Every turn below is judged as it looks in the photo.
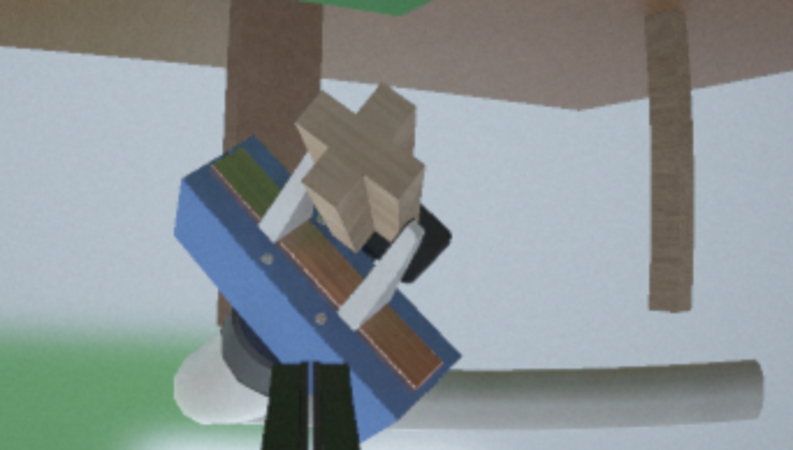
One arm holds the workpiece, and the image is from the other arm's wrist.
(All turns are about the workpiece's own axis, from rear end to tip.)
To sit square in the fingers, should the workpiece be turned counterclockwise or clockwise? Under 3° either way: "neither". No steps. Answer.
Clockwise
